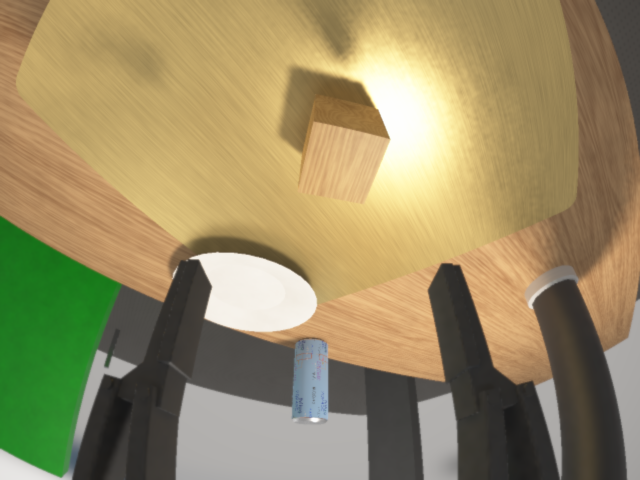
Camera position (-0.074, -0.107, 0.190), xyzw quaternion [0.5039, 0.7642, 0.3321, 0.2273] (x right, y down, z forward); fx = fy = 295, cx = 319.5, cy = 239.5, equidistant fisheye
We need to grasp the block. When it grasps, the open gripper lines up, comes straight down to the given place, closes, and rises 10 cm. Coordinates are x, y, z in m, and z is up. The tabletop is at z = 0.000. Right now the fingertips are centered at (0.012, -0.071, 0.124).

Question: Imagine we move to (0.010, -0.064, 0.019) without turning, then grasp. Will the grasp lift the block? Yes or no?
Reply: Yes

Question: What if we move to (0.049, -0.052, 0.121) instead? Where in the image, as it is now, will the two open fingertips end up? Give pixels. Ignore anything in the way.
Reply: (237, 316) and (414, 318)

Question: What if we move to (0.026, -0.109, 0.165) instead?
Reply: (93, 350) and (337, 381)

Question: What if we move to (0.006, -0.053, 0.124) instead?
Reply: (252, 277) and (472, 277)

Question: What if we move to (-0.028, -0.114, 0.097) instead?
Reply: (138, 129) and (386, 119)

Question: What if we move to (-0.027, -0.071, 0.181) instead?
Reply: (163, 397) and (569, 377)

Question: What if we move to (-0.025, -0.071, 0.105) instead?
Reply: (232, 176) and (477, 184)

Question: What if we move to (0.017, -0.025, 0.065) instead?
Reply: (312, 215) and (460, 219)

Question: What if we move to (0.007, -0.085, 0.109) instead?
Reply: (187, 230) and (408, 233)
